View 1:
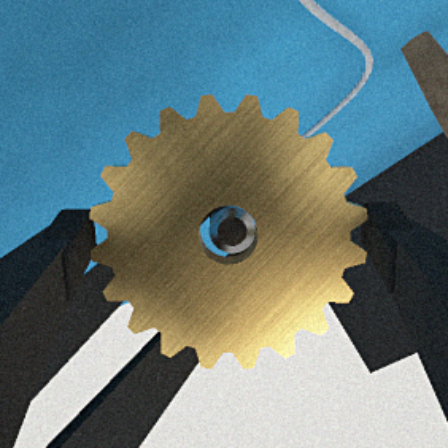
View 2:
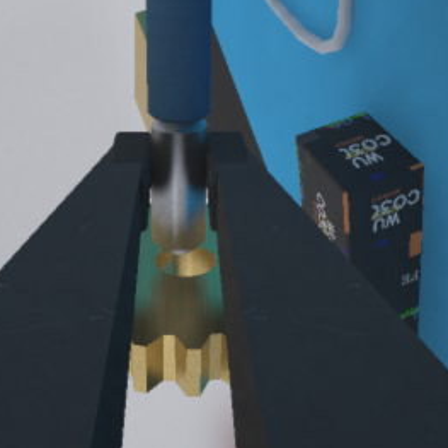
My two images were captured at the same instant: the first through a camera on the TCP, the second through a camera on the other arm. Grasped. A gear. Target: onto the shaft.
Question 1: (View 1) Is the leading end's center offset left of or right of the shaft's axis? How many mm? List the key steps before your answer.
Leading end at (228, 229), shaft at (232, 231)
Gap along the axis ≈ 3.2 mm
Pushed straight on, it lands at (228, 227)
Its miss has a component of 4.0 px left
Scale that way ≈ 4.42 px/mm
Offset = 4.0 / 4.42 = 0.9 mm
So: left, 0.9 mm
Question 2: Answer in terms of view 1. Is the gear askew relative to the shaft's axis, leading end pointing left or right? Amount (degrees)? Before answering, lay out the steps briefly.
Leading end at (228, 229)
10 mm back along its center line: (228, 235)
If it were straight, that would be at (228, 235)
The difference has a component of 0.0 px left
At about 4.84 px/mm, that's 0.0 / 4.84 = 0.0 mm
Its back end leans asin(0.0 / 10) = 0° that way
So: 0 degrees
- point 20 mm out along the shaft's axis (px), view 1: (233, 245)
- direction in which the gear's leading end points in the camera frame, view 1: [0.00, -0.12, 0.99]
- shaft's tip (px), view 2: (178, 246)
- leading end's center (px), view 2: (185, 260)
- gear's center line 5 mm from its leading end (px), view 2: (185, 281)
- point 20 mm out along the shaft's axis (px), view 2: (178, 330)
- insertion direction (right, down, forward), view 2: [0.00, -0.94, -0.35]
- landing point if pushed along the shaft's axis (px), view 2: (185, 245)
